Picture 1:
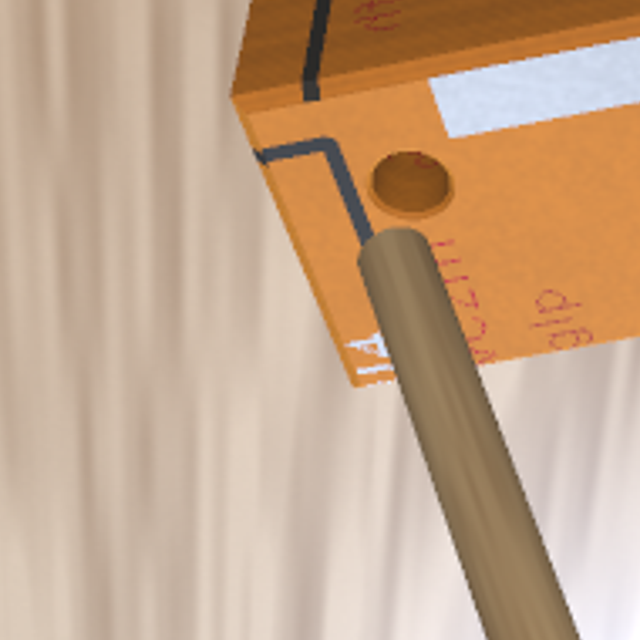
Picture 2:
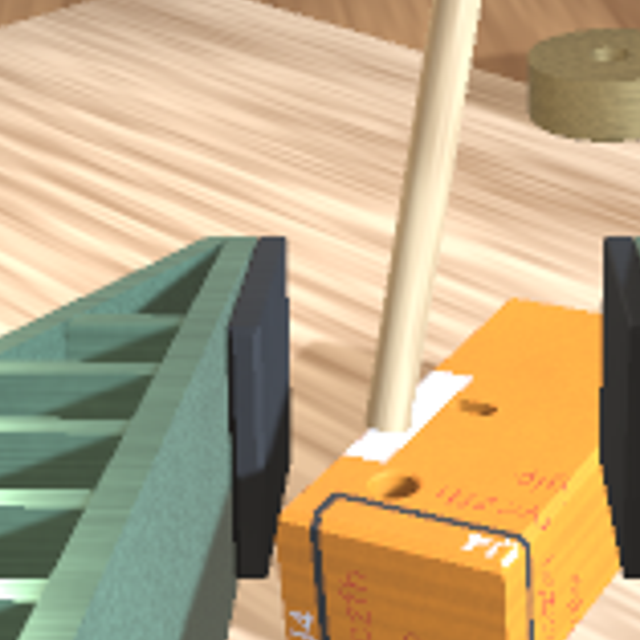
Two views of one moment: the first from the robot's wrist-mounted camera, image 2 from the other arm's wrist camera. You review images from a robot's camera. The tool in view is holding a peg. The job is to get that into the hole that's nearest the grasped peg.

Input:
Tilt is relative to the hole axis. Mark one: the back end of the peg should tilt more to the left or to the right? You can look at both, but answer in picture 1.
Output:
left

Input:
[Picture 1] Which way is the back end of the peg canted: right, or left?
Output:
It's canted right.
